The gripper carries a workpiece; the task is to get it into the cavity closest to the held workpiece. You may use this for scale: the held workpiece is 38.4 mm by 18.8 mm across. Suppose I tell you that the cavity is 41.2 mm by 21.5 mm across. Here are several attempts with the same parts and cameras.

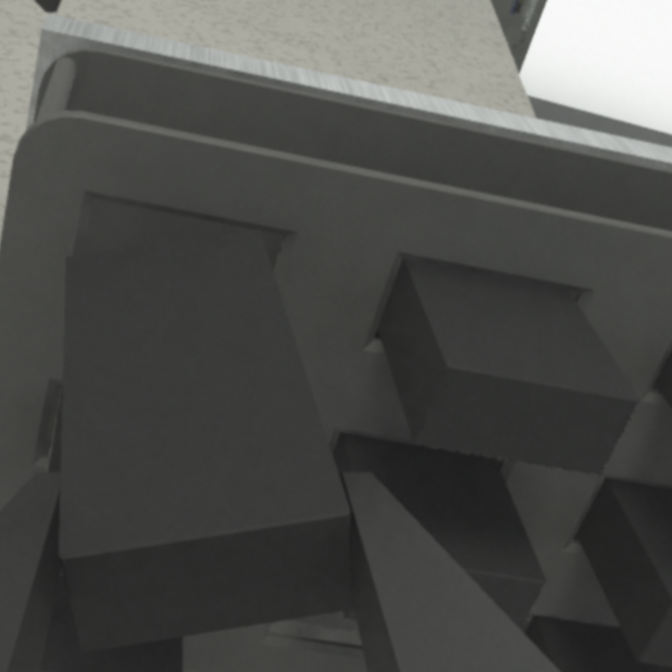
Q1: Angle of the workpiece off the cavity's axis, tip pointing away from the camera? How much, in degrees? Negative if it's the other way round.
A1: -1

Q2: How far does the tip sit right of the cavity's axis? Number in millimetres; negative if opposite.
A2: -2.2

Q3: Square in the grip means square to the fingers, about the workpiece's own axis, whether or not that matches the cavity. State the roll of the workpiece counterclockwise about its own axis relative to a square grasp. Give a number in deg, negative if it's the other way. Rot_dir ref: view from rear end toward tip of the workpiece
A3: 6

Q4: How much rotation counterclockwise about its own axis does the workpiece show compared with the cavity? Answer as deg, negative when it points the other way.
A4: 19

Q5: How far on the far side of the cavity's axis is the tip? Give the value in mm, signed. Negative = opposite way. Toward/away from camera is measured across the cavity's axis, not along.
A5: -2.1
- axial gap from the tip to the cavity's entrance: 11.3 mm

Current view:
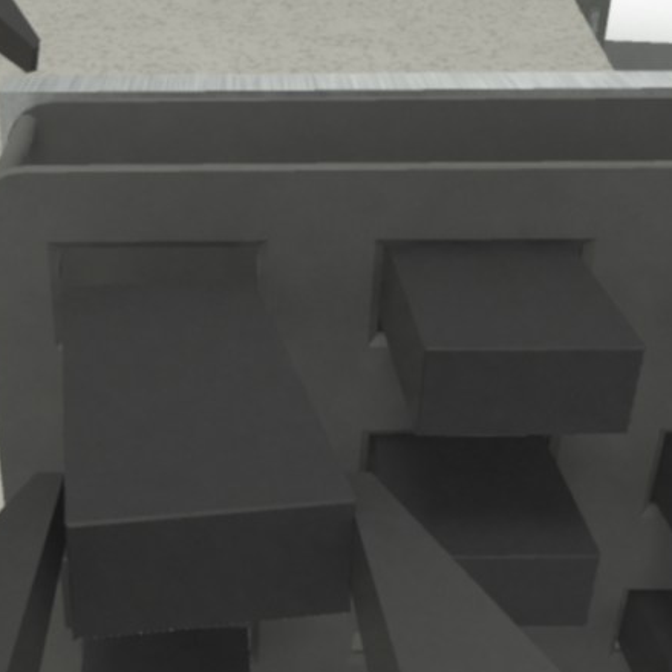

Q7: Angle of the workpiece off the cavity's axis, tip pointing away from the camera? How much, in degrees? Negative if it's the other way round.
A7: 6

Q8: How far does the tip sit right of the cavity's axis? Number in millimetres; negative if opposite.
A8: 0.3

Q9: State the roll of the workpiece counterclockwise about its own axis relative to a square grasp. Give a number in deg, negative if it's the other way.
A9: 0

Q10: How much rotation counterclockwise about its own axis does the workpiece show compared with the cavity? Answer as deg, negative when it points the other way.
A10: 0

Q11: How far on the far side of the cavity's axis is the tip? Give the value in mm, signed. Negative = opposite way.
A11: 2.7
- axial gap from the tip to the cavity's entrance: 6.6 mm

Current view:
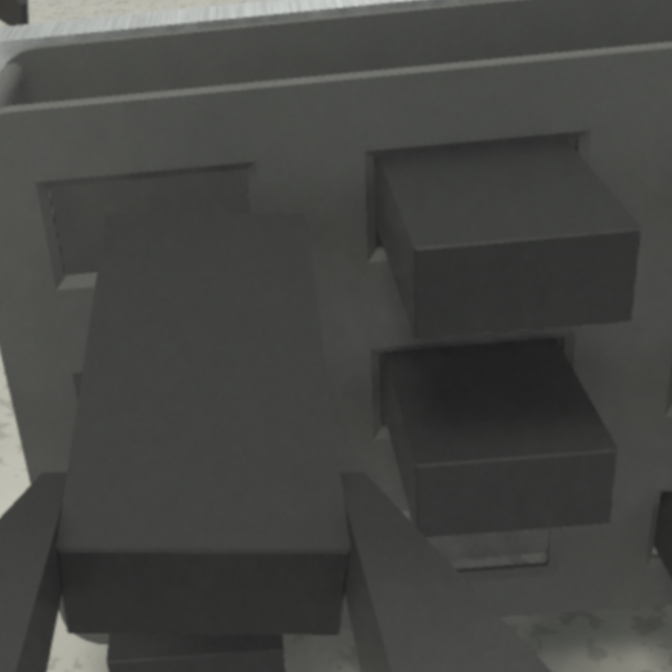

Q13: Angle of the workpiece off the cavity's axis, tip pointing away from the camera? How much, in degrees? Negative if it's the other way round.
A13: -8

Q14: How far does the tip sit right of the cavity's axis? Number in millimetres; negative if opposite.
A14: 11.0

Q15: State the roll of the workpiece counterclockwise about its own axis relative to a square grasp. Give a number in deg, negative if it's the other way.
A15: 0

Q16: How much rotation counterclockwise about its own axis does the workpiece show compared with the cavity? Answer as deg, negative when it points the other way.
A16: -6

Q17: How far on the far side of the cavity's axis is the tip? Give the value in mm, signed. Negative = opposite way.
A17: -1.5
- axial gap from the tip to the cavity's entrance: 12.1 mm
